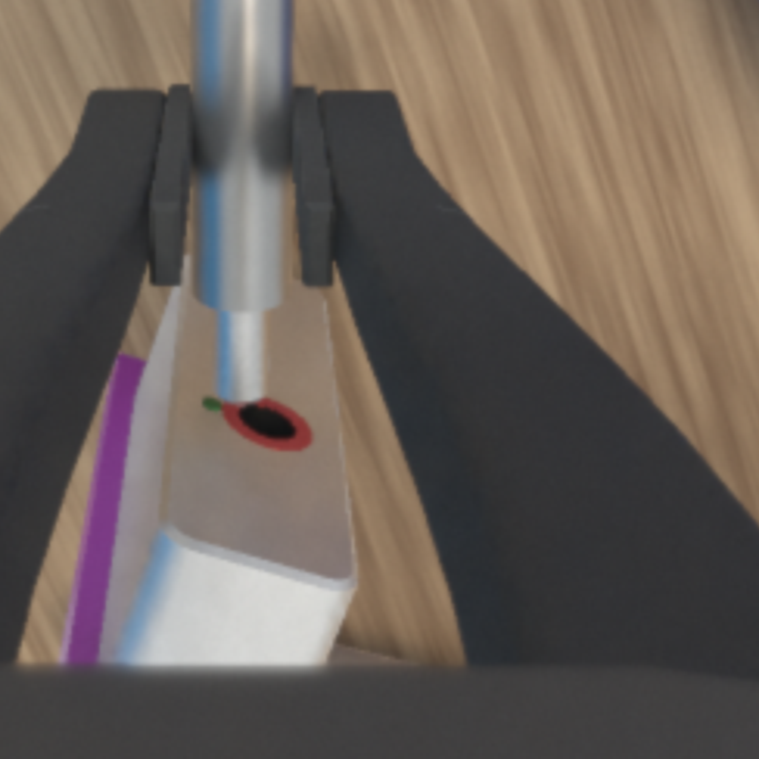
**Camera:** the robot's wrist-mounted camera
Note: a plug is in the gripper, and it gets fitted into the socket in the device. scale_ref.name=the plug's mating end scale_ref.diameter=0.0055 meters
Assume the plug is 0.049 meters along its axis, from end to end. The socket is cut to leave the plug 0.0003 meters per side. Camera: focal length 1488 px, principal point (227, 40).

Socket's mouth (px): (267, 422)
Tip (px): (241, 395)
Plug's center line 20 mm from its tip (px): (241, 201)
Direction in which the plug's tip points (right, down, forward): [0.00, 0.97, 0.26]
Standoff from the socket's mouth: 4 mm
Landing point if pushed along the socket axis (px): (228, 430)
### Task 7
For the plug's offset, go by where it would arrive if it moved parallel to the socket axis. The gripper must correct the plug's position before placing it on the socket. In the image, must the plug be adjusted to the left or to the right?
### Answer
To the right
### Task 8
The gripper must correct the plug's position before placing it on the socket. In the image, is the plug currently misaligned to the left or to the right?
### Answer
To the left
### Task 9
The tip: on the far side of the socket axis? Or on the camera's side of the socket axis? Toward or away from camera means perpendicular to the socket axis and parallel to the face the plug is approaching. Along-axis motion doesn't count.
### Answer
Camera's side
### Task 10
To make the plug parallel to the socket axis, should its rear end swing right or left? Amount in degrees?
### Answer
18 degrees right
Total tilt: 18 degrees
